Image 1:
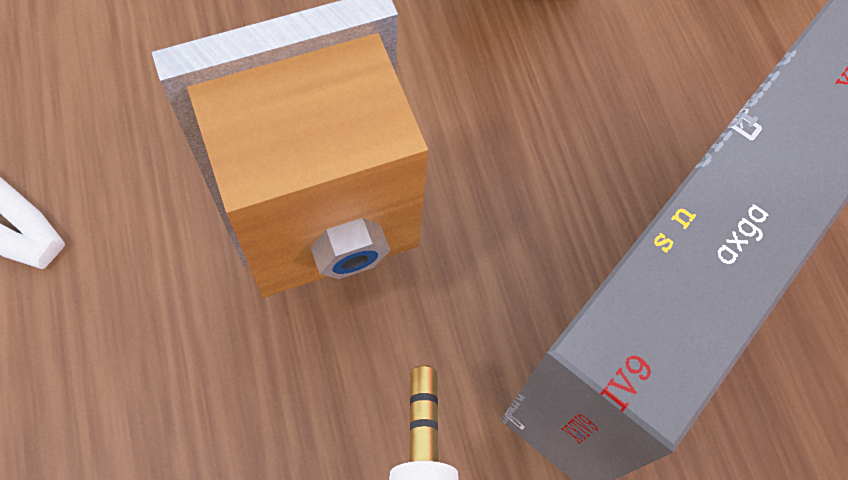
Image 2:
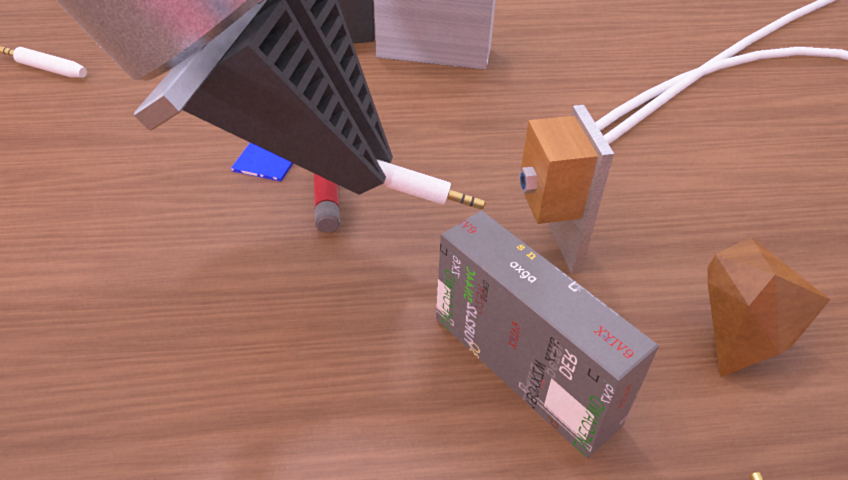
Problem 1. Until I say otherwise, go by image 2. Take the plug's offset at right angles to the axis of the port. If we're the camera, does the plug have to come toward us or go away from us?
toward us

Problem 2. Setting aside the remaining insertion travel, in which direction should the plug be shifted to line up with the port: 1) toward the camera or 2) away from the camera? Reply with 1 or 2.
1

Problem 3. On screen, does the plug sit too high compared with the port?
No

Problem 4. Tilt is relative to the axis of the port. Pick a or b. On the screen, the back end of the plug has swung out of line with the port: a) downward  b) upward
b

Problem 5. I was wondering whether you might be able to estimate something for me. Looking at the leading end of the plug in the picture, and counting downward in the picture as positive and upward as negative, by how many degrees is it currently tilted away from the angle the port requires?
+24.0°

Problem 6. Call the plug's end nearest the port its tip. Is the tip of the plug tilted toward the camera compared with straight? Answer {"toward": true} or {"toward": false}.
{"toward": true}

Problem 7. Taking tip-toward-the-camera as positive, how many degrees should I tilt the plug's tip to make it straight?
-6.5 degrees

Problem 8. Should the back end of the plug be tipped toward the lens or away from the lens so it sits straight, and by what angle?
Toward the lens, 6.5°
